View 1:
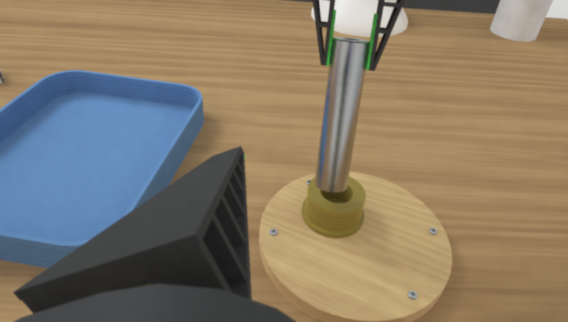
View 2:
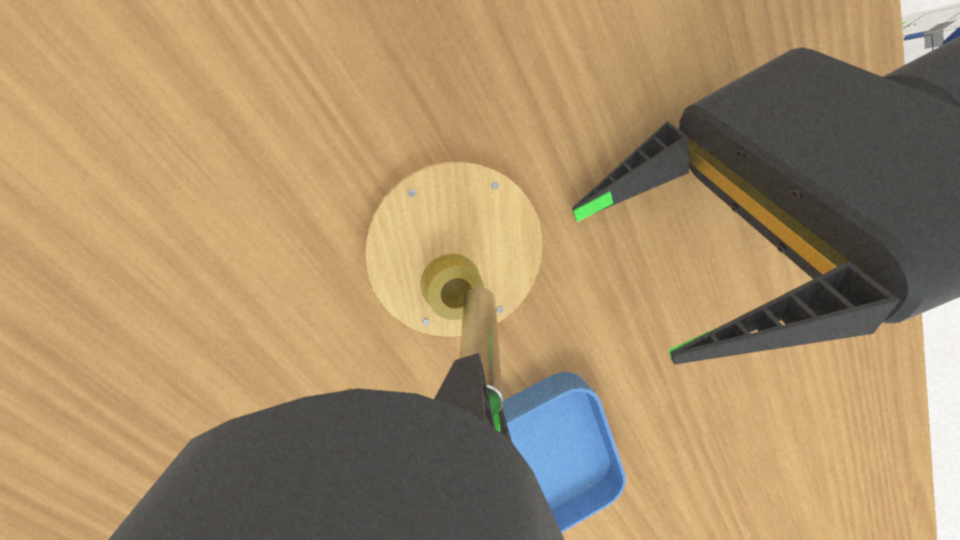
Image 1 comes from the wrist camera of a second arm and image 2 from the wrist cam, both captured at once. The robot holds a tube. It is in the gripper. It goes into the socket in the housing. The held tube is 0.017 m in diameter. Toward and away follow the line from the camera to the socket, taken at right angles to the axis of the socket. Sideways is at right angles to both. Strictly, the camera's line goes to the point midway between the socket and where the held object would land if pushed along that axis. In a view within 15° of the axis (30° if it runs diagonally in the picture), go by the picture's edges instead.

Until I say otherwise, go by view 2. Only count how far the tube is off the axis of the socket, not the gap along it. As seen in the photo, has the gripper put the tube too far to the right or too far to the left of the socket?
It has put it too far to the right.
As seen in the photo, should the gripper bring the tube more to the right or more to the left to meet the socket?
It should bring it more to the left.
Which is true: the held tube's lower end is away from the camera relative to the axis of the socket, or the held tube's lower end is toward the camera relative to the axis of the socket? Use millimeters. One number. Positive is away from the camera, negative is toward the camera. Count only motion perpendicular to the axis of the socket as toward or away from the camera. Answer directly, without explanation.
+5
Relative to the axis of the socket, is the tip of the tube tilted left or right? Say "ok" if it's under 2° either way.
Right
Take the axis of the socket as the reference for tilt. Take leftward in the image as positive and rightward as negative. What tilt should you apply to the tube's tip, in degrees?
16°
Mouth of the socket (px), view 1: (336, 191)
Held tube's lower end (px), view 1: (330, 184)
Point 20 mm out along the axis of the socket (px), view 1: (342, 163)
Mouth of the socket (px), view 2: (456, 293)
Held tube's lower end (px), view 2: (479, 301)
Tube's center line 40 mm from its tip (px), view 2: (479, 347)
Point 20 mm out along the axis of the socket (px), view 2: (464, 307)
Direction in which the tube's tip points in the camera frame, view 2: [0.00, -0.43, 0.90]
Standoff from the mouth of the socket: 12 mm
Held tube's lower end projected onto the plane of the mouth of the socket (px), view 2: (474, 292)
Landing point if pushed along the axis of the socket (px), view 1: (327, 201)
